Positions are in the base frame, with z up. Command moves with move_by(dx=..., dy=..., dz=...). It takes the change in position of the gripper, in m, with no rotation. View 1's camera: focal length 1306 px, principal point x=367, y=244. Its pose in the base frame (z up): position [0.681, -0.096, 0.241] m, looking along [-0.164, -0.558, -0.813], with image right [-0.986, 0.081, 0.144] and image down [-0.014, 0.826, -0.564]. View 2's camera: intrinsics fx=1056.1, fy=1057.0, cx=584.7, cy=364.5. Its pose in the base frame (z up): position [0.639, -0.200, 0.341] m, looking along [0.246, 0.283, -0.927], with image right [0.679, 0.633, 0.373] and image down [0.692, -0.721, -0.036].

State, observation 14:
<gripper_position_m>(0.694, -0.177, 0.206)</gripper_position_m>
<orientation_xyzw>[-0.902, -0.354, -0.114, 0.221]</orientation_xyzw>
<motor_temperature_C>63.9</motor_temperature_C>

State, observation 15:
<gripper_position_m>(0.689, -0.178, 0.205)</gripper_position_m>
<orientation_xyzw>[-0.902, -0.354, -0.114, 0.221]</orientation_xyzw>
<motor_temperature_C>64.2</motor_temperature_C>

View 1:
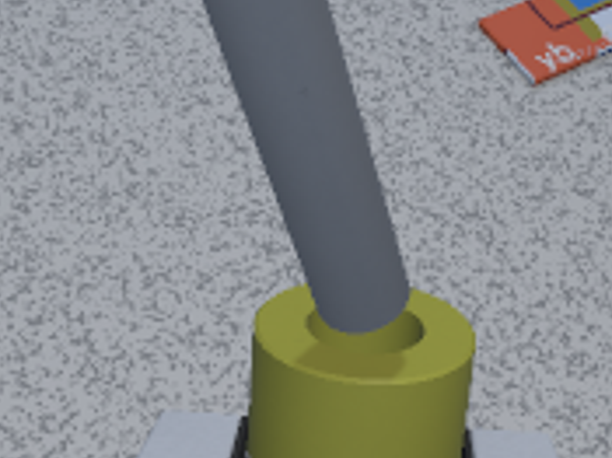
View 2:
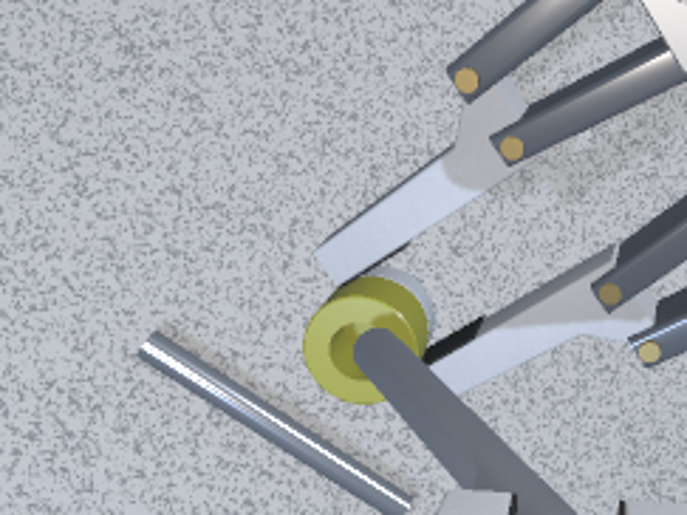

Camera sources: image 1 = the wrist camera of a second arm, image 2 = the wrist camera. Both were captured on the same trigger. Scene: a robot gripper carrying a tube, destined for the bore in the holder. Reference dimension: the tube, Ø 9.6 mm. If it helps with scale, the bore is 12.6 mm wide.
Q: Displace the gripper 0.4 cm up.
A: move_by(dx=0.000, dy=0.000, dz=0.004)
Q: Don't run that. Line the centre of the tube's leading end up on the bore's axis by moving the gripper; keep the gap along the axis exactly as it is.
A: move_by(dx=-0.001, dy=-0.004, dz=-0.003)
